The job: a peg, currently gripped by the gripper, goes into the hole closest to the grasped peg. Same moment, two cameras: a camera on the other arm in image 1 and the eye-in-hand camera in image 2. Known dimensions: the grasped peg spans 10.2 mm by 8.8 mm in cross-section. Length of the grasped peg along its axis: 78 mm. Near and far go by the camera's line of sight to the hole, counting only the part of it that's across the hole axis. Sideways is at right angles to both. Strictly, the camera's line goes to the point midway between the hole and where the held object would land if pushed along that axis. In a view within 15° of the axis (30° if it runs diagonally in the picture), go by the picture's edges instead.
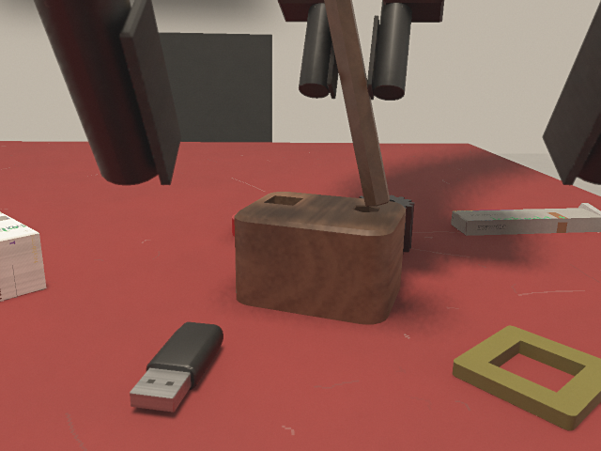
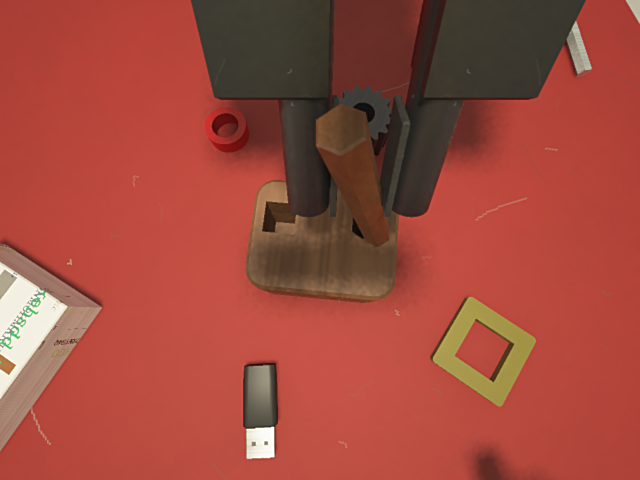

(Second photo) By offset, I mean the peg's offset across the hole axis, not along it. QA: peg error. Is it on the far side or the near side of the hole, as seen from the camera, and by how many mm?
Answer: Near side, 1.4 mm

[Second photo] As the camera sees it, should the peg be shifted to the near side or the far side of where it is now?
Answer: the far side

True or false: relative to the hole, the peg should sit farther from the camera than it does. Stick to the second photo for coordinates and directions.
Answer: True

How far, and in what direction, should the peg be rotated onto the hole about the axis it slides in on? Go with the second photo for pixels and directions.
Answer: 6 degrees clockwise

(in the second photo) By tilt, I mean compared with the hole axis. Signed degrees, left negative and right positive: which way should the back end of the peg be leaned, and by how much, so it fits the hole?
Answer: +12°

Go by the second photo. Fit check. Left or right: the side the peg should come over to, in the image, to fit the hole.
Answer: Left
